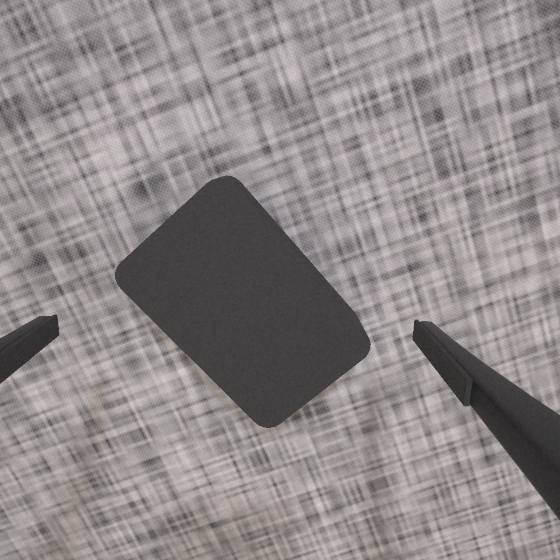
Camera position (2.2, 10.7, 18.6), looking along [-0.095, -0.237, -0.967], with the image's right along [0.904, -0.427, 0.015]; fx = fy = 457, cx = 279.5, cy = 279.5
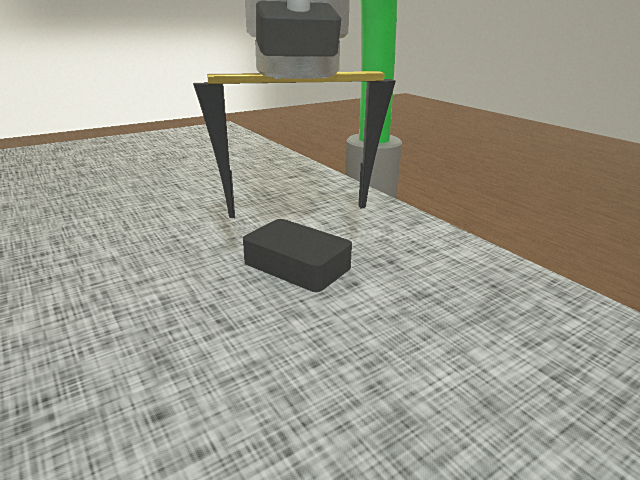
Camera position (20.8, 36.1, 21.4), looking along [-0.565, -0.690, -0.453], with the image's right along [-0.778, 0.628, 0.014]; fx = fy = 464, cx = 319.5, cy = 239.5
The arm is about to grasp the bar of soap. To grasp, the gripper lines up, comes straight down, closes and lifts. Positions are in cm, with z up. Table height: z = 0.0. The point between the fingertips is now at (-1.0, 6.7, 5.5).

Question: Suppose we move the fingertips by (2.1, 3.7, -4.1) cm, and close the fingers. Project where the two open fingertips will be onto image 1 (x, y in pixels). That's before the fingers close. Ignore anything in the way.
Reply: (104, 176) and (397, 181)

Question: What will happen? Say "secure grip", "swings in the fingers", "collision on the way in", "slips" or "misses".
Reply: slips
